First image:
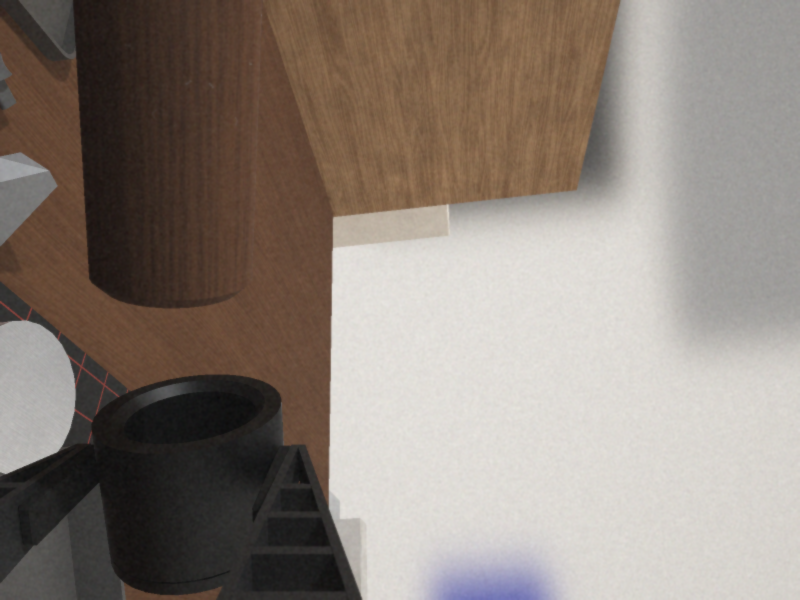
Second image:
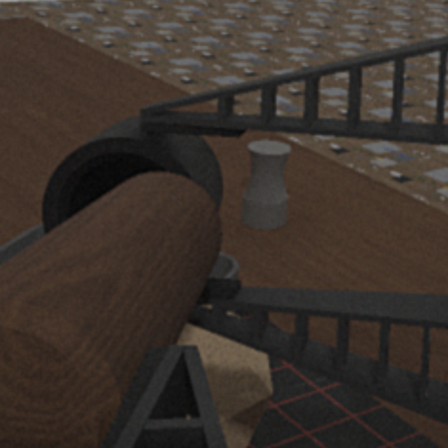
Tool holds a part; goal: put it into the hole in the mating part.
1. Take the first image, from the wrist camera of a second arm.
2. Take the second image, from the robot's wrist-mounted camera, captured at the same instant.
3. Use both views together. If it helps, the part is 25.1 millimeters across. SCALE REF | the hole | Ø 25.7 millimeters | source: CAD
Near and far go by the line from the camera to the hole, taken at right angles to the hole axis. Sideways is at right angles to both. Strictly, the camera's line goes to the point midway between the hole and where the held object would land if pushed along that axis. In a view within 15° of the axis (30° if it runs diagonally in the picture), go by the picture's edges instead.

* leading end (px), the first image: (174, 286)
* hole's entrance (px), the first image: (191, 408)
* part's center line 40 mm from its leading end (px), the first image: (172, 25)
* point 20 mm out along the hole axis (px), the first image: (182, 315)
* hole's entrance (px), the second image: (122, 215)
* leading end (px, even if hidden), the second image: (160, 232)
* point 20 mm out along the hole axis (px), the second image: (98, 240)
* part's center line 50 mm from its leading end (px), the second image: (114, 286)
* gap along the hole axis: 29.5 mm
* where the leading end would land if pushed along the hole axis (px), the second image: (188, 197)
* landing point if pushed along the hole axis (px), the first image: (190, 444)
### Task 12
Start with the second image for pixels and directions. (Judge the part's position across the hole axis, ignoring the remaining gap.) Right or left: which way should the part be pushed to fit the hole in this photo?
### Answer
It should be pushed to the left.
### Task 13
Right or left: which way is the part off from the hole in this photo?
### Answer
It's off to the right.
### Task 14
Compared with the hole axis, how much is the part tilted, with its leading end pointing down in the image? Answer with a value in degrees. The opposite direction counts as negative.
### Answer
6
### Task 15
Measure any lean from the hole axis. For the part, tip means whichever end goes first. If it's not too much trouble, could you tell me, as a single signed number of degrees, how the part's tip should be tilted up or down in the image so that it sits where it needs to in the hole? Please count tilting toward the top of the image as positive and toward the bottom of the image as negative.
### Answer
+6°
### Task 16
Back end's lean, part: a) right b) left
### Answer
a
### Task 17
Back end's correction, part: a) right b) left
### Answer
b
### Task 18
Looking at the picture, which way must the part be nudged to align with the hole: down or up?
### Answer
Down
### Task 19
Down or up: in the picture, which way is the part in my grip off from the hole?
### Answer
up
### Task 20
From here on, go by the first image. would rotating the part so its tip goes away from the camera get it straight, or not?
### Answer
no
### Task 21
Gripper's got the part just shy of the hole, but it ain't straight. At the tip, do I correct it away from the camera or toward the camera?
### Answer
Toward
